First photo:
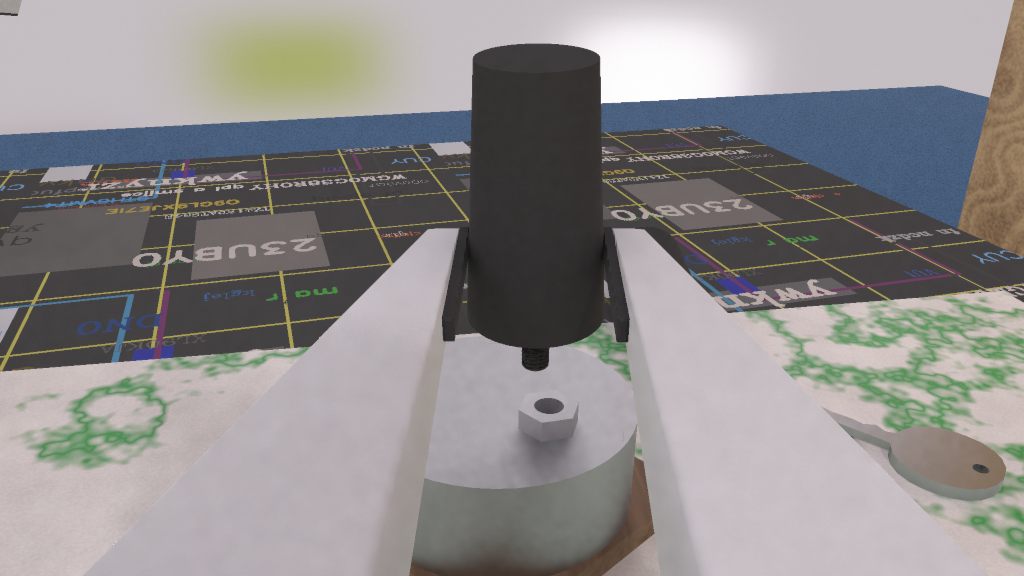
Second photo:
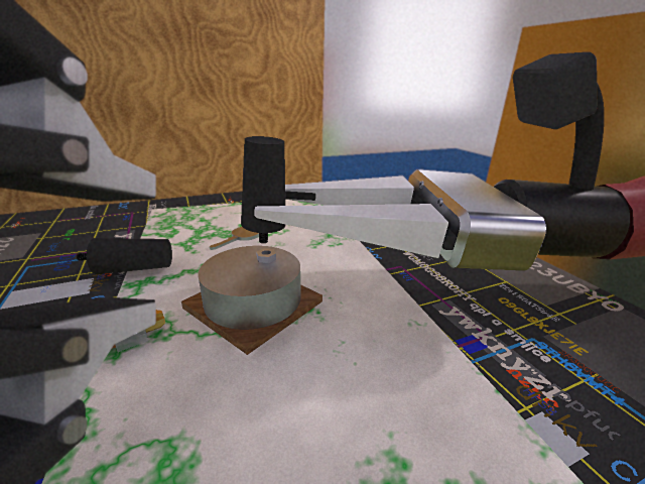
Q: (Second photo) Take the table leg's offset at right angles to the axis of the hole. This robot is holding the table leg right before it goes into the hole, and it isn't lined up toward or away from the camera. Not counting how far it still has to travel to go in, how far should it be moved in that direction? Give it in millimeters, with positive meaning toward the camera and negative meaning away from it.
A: -3.1 mm

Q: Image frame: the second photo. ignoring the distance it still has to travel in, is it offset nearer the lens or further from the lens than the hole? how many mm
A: nearer the lens, 3.1 mm

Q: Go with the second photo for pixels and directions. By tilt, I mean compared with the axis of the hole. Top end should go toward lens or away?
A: away

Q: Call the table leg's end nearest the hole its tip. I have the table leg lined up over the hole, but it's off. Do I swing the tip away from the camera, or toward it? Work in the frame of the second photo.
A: Toward the camera.

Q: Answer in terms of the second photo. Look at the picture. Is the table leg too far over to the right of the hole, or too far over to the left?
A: left

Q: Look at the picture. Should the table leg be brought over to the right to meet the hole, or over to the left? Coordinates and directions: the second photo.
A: right

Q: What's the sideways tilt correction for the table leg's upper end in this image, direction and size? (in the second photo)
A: Left, 4°
